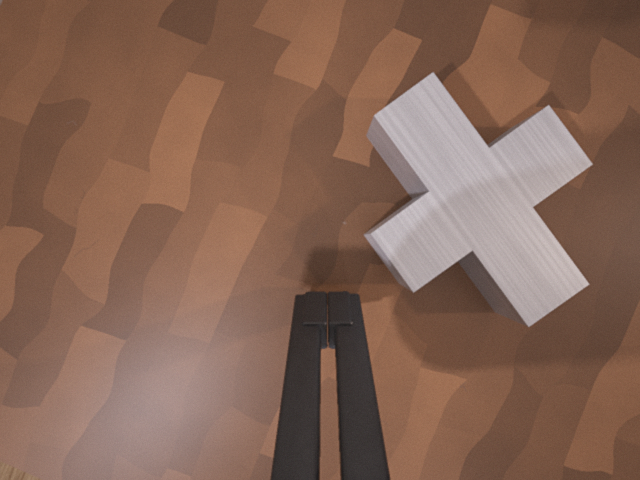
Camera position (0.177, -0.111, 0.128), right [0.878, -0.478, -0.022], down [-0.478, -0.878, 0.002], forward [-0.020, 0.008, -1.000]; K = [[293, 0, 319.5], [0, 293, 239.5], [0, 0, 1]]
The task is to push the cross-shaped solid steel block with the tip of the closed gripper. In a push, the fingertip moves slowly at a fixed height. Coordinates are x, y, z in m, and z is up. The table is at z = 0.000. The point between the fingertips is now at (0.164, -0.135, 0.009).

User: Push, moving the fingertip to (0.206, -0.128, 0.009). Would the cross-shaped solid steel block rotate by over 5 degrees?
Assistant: No.

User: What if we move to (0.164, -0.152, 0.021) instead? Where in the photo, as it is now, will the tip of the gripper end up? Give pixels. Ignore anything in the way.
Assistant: (350, 353)
